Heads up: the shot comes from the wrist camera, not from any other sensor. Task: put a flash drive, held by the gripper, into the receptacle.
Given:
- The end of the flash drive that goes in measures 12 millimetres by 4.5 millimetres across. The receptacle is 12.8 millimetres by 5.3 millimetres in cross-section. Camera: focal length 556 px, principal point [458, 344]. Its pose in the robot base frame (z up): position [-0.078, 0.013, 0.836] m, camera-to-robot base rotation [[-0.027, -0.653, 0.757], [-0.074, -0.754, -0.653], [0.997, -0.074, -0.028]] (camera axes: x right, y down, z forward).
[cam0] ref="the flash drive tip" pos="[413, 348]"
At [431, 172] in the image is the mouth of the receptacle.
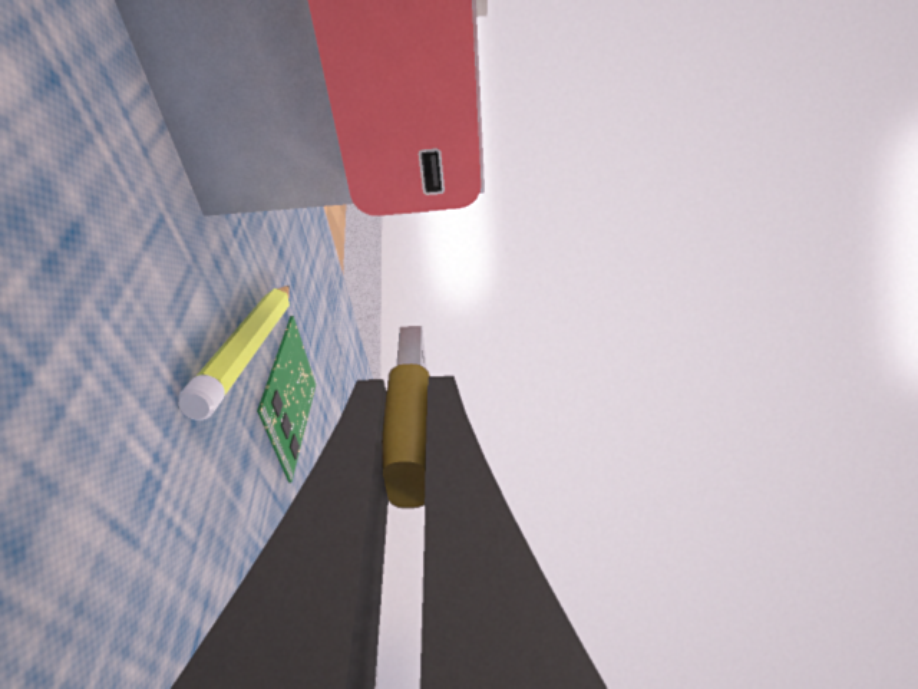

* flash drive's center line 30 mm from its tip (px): [407, 469]
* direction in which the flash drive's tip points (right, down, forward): [-0.03, -0.65, 0.76]
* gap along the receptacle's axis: 74.0 mm
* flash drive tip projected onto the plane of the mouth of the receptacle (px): [422, 188]
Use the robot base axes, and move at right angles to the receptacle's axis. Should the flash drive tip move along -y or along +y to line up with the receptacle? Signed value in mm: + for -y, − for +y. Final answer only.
-4.7
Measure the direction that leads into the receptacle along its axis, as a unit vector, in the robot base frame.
[1.00, 0.00, 0.00]
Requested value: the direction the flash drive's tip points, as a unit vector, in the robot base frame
[1.00, 0.00, 0.00]
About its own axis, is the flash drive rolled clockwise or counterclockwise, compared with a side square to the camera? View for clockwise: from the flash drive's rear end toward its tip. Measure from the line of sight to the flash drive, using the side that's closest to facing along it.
counterclockwise
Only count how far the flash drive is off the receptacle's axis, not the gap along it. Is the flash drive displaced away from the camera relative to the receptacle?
Yes
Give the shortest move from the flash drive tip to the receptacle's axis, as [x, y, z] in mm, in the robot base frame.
[0.0, 4.7, 3.5]
